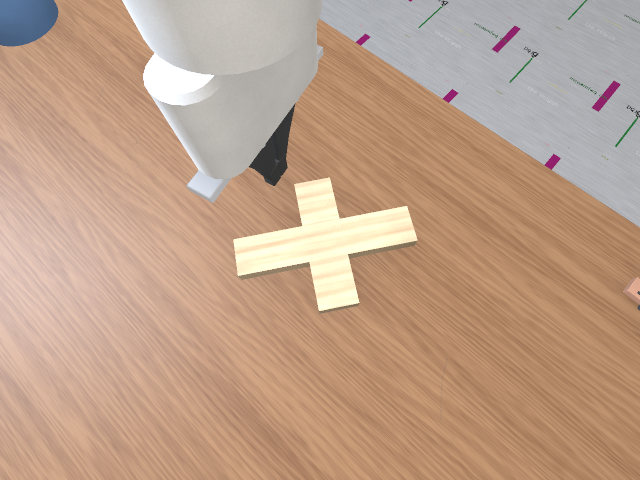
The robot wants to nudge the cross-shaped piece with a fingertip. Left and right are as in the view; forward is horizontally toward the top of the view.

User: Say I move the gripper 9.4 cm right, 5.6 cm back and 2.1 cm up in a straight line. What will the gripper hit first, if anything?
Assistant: The cross-shaped piece
